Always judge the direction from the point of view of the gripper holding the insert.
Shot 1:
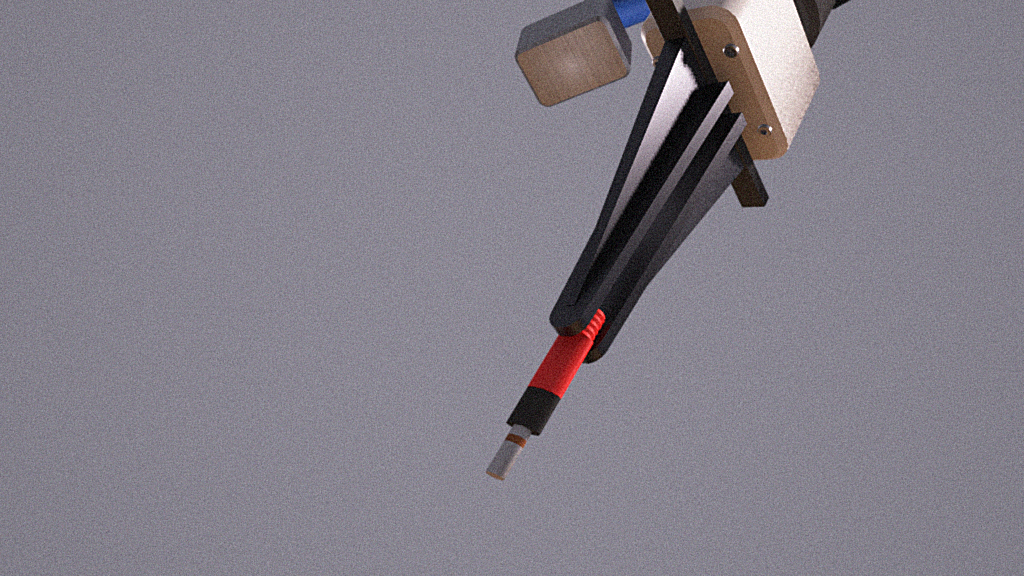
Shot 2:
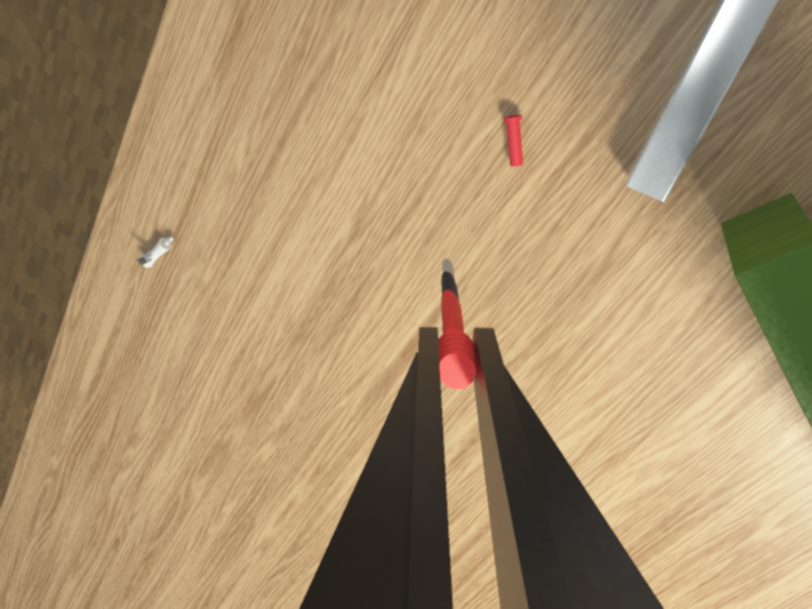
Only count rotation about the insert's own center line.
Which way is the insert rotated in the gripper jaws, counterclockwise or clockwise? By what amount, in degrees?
counterclockwise, 15°
